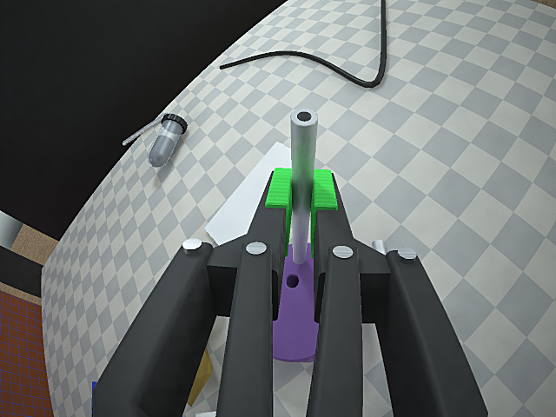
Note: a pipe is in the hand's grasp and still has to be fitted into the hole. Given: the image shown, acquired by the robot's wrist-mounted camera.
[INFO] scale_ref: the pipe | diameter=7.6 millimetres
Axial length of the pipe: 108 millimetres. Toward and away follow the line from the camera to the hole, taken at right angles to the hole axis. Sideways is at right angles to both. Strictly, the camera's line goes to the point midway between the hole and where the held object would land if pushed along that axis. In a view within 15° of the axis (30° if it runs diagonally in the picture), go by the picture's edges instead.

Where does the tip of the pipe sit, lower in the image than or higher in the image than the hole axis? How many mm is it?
13.5 mm higher

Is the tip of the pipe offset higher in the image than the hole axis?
yes

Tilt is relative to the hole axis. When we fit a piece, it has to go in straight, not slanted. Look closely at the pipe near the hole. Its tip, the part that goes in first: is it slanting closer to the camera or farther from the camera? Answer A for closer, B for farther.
B

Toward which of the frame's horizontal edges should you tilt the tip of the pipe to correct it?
Toward the top edge

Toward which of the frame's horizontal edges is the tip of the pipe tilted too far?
Toward the bottom edge

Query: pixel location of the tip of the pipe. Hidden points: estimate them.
(299, 258)

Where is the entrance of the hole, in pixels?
(291, 281)

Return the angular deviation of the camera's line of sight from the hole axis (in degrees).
30

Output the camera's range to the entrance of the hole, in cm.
17.8 cm

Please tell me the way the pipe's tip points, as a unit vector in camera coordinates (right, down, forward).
[0.05, 0.50, 0.87]

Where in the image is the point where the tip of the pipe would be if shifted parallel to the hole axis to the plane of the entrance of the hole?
(301, 260)

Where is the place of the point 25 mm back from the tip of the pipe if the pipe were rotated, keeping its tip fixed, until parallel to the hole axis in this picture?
(278, 243)
